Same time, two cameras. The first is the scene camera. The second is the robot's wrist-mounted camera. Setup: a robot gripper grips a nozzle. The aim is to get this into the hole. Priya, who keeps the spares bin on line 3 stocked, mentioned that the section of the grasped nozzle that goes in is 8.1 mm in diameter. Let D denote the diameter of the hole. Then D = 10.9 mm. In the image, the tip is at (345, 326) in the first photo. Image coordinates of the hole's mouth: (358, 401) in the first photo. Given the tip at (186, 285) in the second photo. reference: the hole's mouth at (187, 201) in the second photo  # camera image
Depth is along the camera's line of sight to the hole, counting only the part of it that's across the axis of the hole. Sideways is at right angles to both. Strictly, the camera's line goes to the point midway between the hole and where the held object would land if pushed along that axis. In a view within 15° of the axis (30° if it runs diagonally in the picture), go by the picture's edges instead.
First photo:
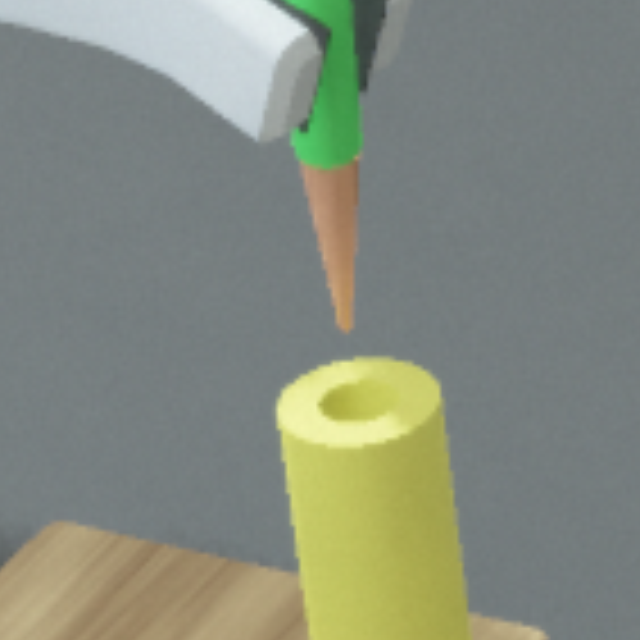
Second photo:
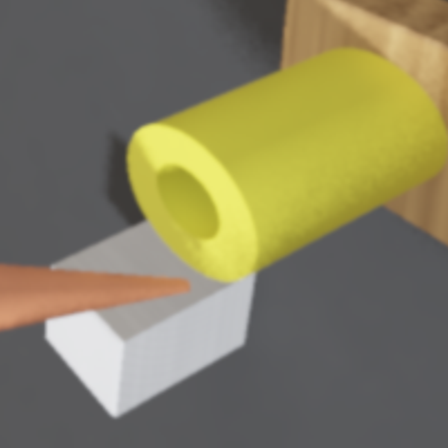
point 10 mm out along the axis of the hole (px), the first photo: (350, 336)
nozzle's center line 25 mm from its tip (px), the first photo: (333, 194)
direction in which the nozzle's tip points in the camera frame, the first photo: [0.10, 0.72, 0.69]
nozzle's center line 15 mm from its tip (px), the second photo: (95, 290)
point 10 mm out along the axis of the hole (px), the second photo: (137, 224)
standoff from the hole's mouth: 6 mm
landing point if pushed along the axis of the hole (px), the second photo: (217, 269)
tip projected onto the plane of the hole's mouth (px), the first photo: (351, 366)
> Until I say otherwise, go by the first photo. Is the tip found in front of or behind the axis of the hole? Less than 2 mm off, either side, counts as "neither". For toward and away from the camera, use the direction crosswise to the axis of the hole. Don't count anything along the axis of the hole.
behind
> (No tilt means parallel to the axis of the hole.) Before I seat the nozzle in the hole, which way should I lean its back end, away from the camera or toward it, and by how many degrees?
Away from the camera, by 16 degrees.
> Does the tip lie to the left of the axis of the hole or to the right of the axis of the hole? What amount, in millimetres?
0 mm
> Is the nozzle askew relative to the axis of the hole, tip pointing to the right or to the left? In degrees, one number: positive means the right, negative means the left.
-2
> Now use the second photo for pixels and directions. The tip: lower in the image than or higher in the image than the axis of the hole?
lower
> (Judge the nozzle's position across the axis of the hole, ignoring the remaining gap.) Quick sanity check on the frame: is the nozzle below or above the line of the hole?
Below
